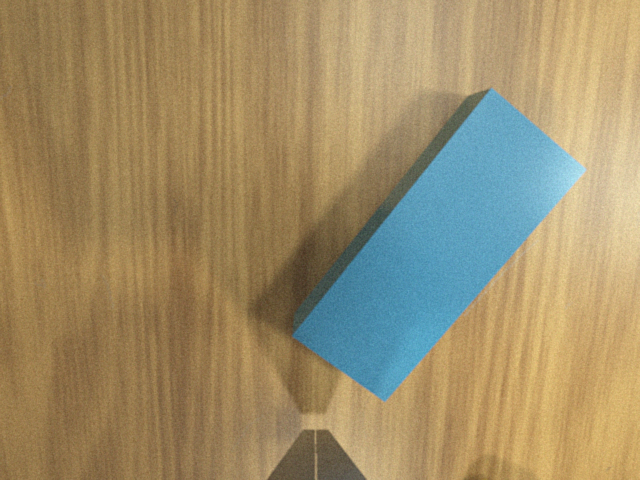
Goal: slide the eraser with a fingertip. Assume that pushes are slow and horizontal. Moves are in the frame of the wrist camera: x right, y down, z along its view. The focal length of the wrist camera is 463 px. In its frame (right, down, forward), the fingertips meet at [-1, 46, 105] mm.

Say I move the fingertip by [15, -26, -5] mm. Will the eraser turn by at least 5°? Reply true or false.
false
